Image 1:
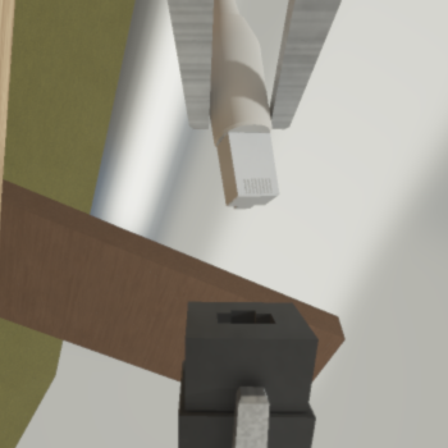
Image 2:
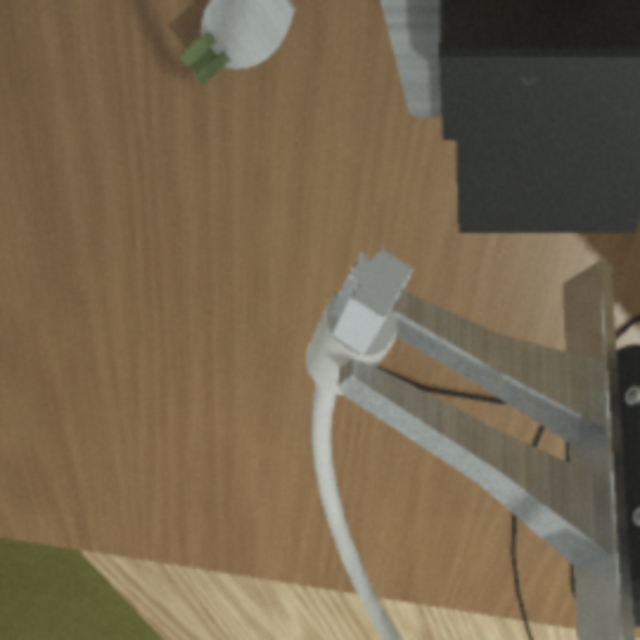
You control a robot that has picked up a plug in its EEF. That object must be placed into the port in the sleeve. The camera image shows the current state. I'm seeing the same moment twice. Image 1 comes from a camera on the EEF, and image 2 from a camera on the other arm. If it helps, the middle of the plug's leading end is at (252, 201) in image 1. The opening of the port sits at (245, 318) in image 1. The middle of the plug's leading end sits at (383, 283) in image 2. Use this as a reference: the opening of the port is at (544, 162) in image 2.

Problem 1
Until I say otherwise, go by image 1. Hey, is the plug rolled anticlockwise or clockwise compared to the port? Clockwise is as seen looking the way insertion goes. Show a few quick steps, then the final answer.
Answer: Across its tip, its midline runs from (232, 201) to (272, 200)
Matched to the port, that would run from (229, 205) to (275, 196)
So it's rolled about 24° anticlockwise
Answer: anticlockwise
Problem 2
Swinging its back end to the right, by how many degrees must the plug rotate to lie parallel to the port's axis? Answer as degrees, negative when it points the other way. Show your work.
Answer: Tip at (252, 201)
30 mm back along its center line: (233, 75)
If it were straight, that would be at (262, 50)
The difference has a component of 29.4 px to the left
At about 4.38 px/mm, that's 29.4 / 4.38 = 6.7 mm
Its back end leans asin(6.7 / 30) = 13° that way, so its tip points to the right
Answer: 13
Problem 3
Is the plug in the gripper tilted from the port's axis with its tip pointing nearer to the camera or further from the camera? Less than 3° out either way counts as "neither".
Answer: nearer
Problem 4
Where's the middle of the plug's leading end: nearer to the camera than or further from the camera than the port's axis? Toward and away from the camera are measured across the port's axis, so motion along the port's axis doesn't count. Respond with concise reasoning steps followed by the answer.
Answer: Image 1: tip at (252, 201), port at (245, 318)
Image 2: tip at (383, 283), port at (544, 162)
Let g be the gap along the axis, d the offset away from image 1's camera, and s the offset to the right in image 1
s ≈ -0.1 mm
In image 1 it looks 28.8 mm out along the axis: 0.95 g + 0.31 d = 28.8
In image 2 it looks -25.4 mm across the axis (right is positive): -0.98 d + 0.22 s = -25.4
Solving: g = 21.9 mm, d = 25.9 mm
Answer: further
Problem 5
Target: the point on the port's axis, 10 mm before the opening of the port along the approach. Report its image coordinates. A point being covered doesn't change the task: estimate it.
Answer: (248, 271)
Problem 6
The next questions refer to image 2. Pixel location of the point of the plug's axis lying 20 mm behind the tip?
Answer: (355, 332)
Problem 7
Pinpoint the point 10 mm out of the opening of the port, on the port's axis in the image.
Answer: (539, 215)
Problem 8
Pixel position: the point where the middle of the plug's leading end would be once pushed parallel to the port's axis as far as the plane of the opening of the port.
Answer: (365, 178)
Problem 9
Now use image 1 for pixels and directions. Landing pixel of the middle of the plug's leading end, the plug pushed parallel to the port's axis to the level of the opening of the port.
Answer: (246, 288)
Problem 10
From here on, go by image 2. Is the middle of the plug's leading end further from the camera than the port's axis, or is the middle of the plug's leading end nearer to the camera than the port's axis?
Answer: nearer
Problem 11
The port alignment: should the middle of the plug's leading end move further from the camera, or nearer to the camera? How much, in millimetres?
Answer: 2.2 mm further
